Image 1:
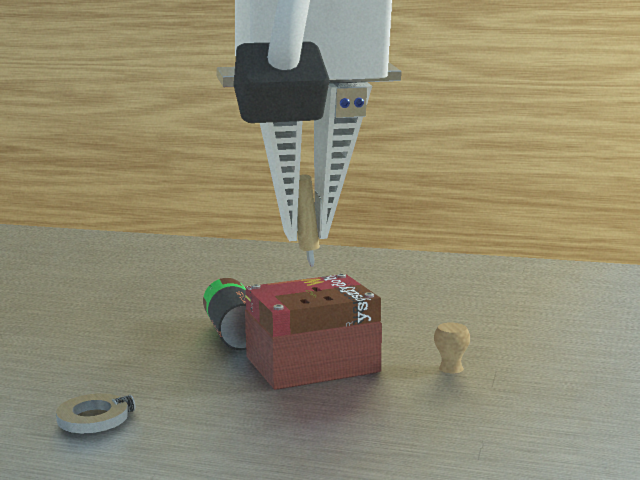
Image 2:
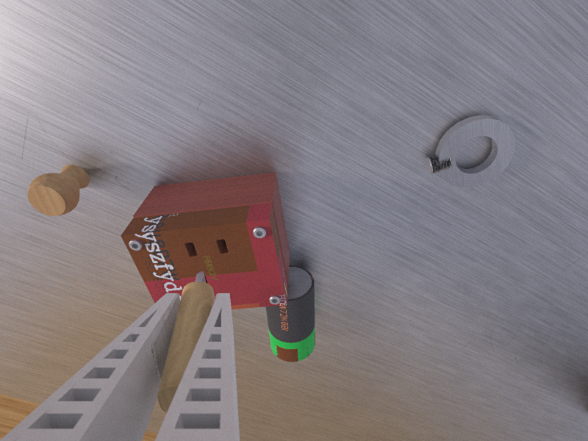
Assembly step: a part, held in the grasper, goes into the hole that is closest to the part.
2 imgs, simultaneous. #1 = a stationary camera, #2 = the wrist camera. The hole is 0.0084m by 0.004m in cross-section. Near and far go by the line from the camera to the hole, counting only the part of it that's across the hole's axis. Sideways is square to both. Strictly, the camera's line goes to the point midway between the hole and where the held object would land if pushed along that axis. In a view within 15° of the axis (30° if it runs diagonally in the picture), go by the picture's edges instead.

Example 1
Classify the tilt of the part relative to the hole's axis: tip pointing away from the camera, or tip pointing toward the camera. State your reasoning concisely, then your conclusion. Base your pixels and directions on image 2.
If it were straight, the part would be seen about 45° from end-on
It's seen about 40° from end-on
Its rear end leans 45 - 40 = 5° toward the camera, so its tip points away from the camera
Answer: Away
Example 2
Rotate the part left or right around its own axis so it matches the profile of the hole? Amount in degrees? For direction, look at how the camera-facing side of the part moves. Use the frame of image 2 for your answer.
Left, 7 degrees
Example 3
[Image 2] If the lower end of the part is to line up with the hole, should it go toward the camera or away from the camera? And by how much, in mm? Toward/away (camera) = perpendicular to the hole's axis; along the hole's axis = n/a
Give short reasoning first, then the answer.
Image 2: tip at (202, 274), hole at (222, 246)
Image 1: tip at (311, 265), hole at (304, 301)
Let g be the gap along the axis, d the offset away from image 2's camera, and s the offset to the right in image 2
s ≈ -4.7 mm
In image 2 it looks 13.3 mm out along the axis: 0.64 g + 0.77 d + 0.02 s = 13.3
In image 1 it looks 21.2 mm out along the axis: 0.95 g + 0.32 d + 0.04 s = 21.2
Solving: g = 23.1 mm, d = -1.8 mm
Answer: Away, 1.8 mm
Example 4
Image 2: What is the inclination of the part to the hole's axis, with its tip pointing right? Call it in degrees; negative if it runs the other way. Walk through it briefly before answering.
Tip at (202, 274)
30 mm back along its center line: (192, 331)
If it were straight, that would be at (182, 334)
The difference has a component of 8.3 px right
At about 2.99 px/mm, that's 8.3 / 2.99 = 2.8 mm
Its rear end leans asin(2.8 / 30) = 5° that way, so its tip points left
Answer: -5
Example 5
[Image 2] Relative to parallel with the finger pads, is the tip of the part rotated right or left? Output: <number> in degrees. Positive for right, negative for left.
-7
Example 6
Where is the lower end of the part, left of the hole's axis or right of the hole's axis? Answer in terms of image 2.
Left
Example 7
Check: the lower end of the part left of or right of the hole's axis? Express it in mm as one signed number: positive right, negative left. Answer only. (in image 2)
-4.7
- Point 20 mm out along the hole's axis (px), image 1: (304, 269)
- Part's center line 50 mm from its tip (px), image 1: (301, 185)
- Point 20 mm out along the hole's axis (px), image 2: (214, 275)
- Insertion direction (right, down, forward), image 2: [0.00, -0.56, 0.83]
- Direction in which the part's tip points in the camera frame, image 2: [-0.11, -0.53, 0.84]
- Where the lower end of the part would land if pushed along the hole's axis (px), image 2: (213, 241)
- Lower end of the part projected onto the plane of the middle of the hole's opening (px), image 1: (311, 302)
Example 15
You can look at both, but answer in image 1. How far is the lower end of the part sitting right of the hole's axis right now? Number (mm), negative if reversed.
4.4
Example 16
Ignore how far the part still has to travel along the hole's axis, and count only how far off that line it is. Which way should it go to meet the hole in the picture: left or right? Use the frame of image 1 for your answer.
Left
